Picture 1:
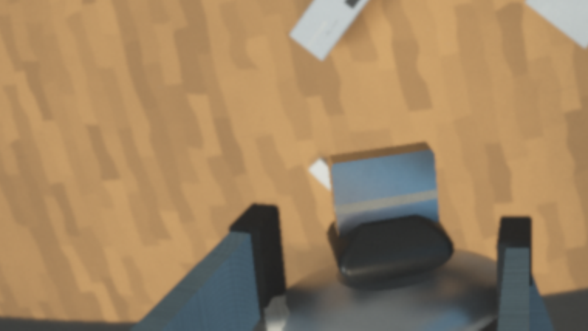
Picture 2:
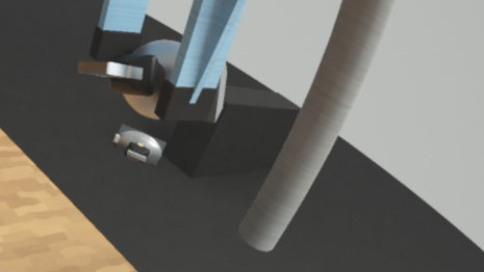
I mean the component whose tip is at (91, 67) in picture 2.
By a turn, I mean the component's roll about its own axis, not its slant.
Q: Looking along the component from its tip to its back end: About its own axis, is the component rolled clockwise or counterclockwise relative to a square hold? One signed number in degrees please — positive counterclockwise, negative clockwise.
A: 23.7
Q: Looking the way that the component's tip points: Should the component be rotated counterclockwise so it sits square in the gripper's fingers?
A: Yes
